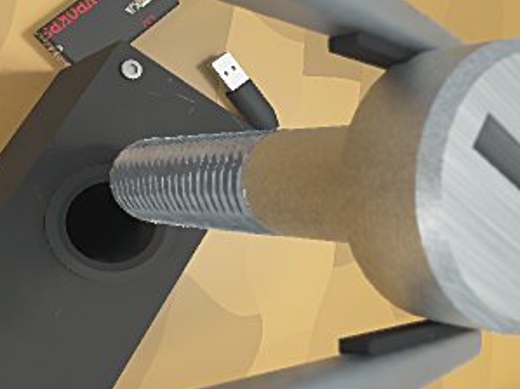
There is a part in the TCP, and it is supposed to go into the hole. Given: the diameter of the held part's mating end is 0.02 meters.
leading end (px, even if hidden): (152, 180)
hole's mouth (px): (114, 223)
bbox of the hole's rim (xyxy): [67, 181, 158, 264]
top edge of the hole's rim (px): (113, 181)
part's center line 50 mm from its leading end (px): (257, 182)
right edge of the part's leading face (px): (190, 180)
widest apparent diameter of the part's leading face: 79 px
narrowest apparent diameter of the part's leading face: 76 px
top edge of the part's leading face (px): (151, 142)

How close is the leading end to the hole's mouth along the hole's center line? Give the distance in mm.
Can't tell exactly when looking along the axis: roughly 1 to 24 mm. A side view would settle it.
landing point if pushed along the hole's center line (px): (133, 180)
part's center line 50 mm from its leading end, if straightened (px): (231, 182)

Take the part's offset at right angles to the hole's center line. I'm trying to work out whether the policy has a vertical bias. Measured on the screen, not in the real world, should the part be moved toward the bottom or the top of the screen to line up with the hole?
Bottom

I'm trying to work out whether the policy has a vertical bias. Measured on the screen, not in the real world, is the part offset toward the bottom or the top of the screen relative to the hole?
Top

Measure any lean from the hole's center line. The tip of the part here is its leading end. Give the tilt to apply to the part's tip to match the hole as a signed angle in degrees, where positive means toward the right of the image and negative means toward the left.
+6°

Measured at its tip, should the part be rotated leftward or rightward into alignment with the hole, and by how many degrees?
Rightward, 6°
